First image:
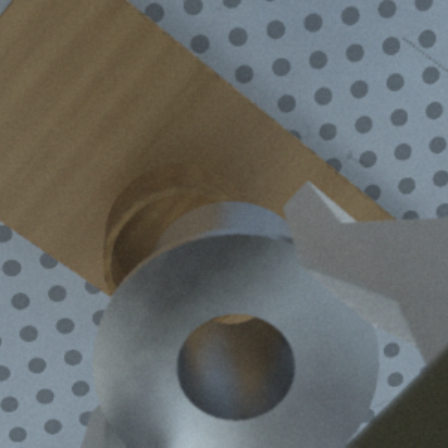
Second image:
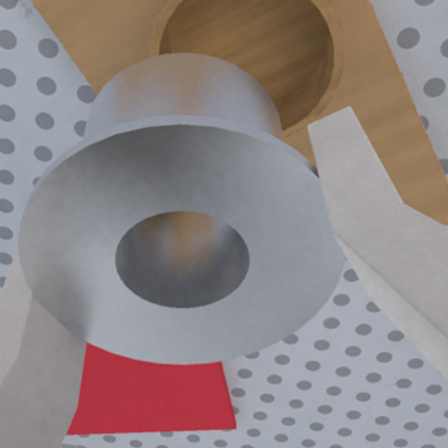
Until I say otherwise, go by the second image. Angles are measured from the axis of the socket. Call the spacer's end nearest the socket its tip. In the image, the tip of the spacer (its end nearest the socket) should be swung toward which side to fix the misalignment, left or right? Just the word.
right
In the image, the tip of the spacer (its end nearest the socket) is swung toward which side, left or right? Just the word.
left
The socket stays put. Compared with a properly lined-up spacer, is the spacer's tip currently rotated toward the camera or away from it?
The tip is rotated 2° toward the camera.
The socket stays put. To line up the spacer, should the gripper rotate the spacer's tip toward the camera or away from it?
Rotate the tip 2° away from the camera.
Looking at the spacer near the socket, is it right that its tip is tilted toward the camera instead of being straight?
Yes
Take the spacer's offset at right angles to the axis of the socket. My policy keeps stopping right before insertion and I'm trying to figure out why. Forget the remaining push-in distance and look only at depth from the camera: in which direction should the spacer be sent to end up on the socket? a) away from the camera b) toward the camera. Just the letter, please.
b
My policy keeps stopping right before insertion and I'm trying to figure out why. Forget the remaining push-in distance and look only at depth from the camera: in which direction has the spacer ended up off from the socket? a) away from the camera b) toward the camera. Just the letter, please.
a
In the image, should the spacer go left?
No
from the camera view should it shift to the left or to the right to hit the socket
to the right
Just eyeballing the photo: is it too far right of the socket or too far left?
It's too far left.
